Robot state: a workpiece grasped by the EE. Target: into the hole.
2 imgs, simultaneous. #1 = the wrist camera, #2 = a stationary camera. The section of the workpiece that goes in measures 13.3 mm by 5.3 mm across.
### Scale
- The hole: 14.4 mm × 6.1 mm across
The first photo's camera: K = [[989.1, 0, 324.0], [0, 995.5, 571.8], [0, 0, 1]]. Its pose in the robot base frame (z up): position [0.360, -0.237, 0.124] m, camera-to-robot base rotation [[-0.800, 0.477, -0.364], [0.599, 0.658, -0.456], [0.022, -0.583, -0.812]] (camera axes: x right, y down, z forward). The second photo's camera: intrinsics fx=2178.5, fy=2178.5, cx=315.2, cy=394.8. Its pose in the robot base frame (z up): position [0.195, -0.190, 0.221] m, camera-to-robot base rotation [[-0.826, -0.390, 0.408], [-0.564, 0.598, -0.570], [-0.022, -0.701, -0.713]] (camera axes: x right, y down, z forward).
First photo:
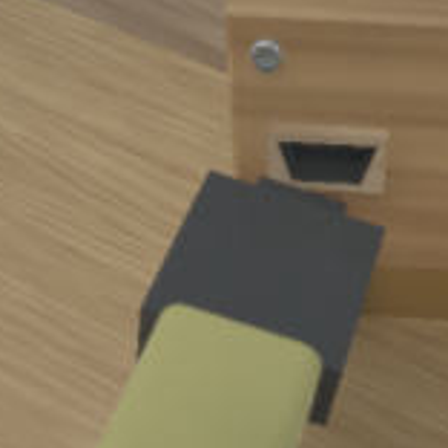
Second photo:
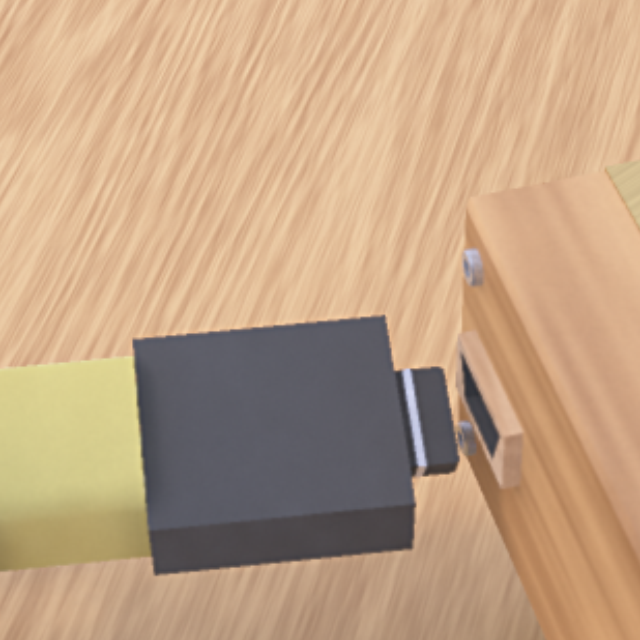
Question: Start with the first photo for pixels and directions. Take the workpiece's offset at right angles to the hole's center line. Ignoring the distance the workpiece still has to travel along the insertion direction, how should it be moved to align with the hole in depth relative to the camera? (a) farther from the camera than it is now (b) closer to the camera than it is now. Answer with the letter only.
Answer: b
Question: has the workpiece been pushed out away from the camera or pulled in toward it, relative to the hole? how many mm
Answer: pushed out away from the camera, 5.7 mm
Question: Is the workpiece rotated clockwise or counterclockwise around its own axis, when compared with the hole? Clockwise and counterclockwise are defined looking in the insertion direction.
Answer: Clockwise
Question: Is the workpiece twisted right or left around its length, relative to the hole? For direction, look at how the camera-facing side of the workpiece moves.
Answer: Right
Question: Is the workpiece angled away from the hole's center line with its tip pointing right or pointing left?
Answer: Right
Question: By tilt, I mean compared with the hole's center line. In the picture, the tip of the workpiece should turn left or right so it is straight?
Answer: left
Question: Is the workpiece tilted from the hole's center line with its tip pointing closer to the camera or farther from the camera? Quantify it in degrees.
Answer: Closer, 1 degree
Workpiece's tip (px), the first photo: [301, 204]
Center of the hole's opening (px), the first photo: [326, 163]
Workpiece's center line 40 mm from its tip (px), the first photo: [227, 392]
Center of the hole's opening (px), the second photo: [479, 410]
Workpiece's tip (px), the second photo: [450, 425]
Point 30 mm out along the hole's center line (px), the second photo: [222, 465]
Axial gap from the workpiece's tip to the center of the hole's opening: 2.1 mm
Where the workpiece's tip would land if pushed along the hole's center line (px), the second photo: [468, 421]
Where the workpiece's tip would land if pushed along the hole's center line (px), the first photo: [302, 195]
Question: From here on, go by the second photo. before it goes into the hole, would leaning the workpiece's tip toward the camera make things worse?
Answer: yes
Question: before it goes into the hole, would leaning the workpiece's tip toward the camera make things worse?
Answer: yes
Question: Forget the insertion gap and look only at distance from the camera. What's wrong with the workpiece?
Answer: Too far from the camera.
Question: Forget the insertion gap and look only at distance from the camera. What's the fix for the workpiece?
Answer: Move it toward the camera.
